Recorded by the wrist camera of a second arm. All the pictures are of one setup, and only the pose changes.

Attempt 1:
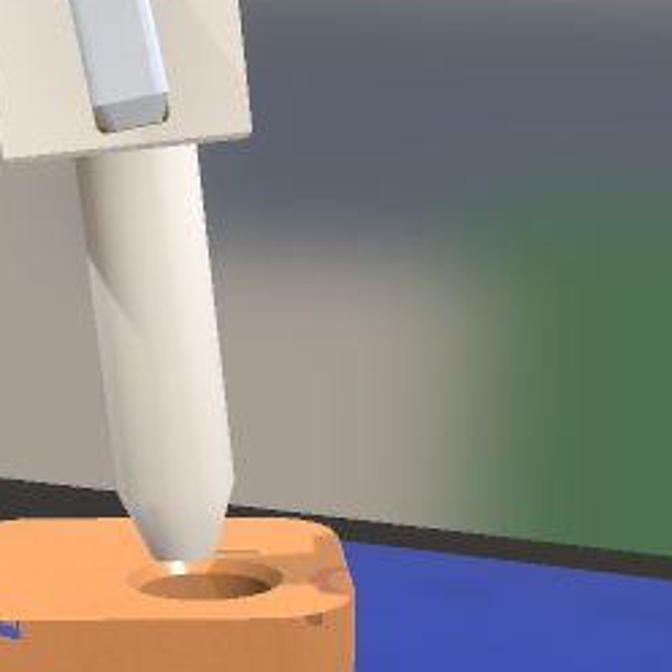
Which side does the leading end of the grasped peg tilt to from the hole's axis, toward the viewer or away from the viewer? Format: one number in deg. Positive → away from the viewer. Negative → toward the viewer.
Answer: 3
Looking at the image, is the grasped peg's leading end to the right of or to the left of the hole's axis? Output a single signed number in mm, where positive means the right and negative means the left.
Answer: -1.8
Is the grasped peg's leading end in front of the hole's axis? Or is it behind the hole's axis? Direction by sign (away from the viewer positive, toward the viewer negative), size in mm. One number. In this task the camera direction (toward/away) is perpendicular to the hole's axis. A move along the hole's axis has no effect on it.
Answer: 1.1

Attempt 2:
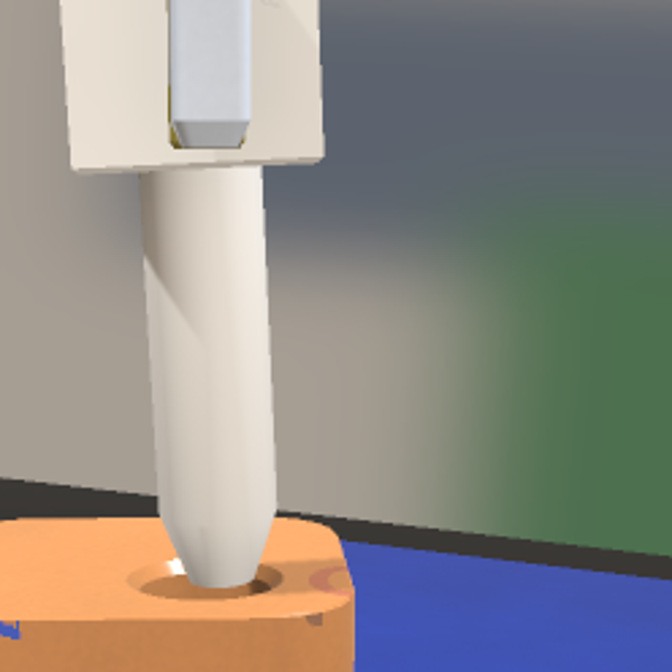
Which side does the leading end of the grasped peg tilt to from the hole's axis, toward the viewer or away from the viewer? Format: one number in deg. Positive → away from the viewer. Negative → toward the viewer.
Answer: 1
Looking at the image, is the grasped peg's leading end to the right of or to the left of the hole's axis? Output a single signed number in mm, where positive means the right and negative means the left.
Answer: 1.5
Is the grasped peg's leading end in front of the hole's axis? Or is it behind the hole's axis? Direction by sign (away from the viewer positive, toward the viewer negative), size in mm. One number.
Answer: -1.1

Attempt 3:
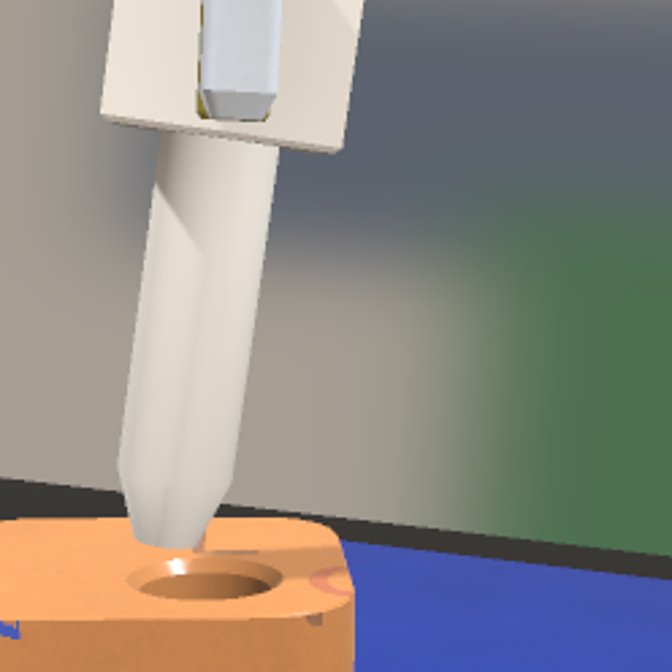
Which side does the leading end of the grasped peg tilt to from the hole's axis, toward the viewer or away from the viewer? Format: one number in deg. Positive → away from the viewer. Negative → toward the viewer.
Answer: 0
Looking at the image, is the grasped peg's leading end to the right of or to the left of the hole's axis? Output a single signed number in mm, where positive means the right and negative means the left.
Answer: -3.5
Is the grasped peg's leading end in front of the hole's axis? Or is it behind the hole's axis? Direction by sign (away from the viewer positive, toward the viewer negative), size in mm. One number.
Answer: 2.7

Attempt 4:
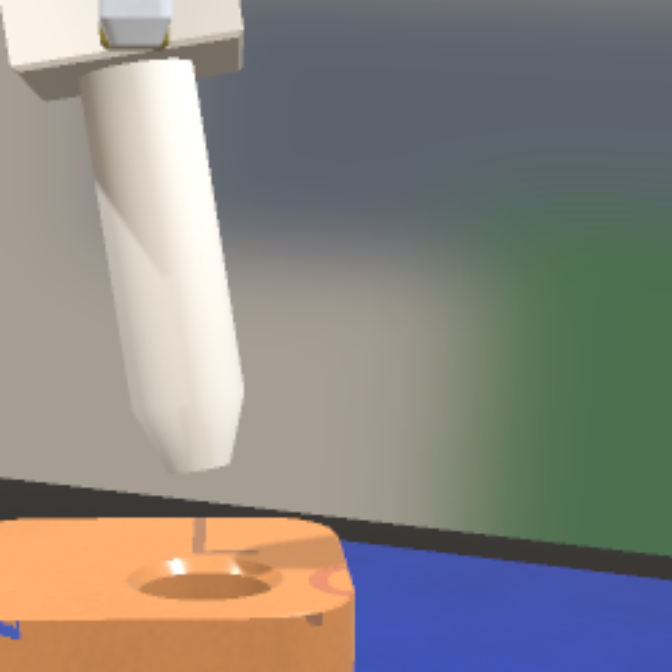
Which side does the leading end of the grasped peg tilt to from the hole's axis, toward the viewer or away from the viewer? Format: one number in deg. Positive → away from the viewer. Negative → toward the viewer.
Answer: -6
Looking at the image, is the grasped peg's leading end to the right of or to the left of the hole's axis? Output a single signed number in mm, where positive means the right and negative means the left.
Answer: -0.5
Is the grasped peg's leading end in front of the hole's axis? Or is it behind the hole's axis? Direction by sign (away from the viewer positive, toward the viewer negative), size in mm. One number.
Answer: 4.8

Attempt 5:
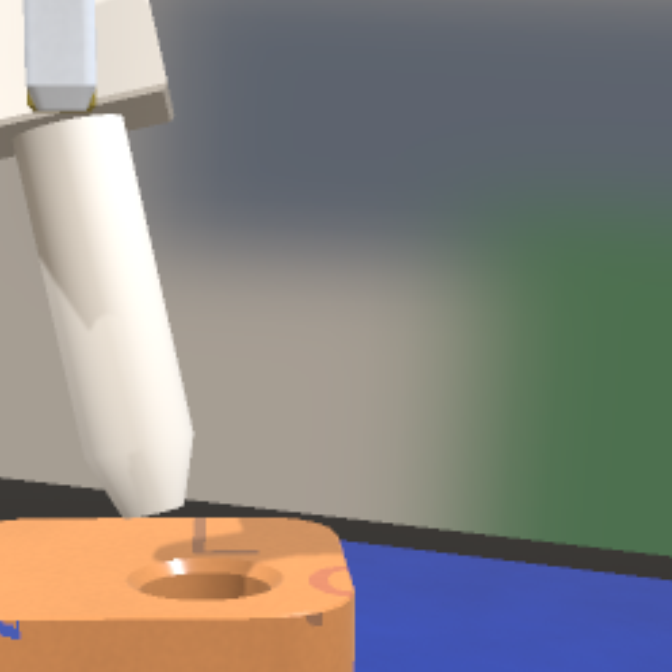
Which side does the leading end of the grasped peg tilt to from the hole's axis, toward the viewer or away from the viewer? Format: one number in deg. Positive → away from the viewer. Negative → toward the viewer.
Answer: -8
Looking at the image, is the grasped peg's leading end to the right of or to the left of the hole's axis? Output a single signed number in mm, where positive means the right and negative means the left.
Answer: -4.6
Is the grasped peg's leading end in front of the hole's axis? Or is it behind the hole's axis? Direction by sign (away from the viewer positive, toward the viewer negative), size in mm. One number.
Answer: 7.1

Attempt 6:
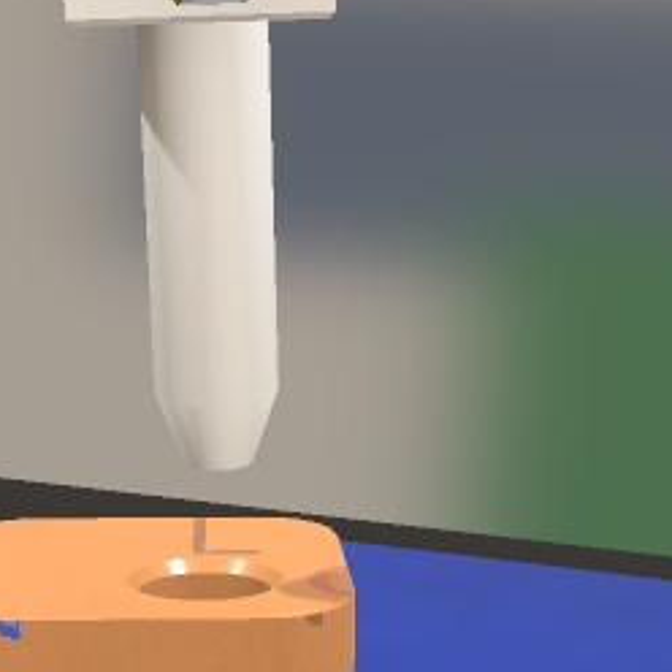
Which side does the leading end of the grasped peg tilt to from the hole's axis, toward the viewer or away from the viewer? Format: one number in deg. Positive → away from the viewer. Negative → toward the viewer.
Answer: 5
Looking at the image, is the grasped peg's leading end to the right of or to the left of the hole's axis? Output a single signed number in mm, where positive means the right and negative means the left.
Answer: 1.3
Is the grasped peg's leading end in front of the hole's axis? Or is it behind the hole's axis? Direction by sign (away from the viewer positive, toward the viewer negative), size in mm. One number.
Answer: -5.3

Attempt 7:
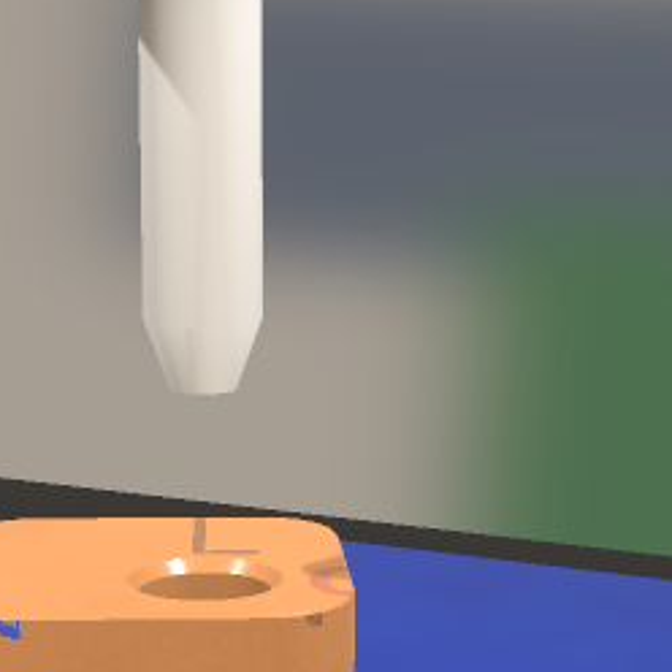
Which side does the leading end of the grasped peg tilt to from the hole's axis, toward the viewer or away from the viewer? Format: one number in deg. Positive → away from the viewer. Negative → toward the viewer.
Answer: 0
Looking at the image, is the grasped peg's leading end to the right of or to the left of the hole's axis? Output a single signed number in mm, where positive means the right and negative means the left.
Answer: 0.0
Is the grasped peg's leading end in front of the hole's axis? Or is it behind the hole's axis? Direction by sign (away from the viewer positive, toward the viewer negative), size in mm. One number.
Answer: 0.0

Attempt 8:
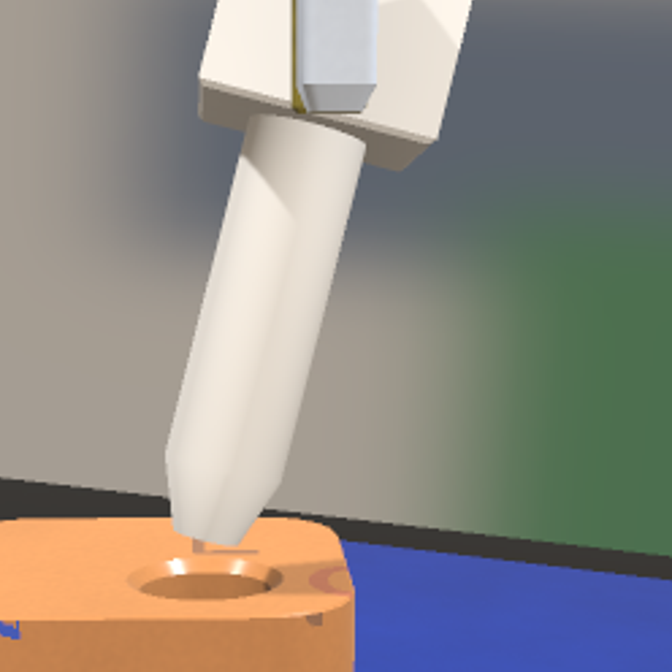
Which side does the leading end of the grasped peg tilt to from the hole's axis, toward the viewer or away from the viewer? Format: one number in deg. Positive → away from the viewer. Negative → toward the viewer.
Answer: -8
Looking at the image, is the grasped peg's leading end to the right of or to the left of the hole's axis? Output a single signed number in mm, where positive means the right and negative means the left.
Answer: 0.1
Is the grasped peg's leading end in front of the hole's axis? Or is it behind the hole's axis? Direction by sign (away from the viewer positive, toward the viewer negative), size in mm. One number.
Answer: -3.0
